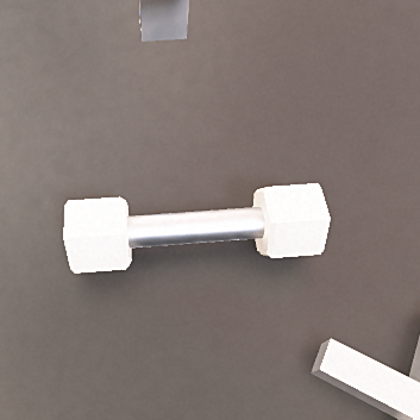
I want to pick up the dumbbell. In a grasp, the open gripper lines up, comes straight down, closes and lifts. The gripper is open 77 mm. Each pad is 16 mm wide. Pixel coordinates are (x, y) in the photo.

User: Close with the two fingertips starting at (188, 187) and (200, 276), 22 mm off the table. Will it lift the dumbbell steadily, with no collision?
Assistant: Yes.
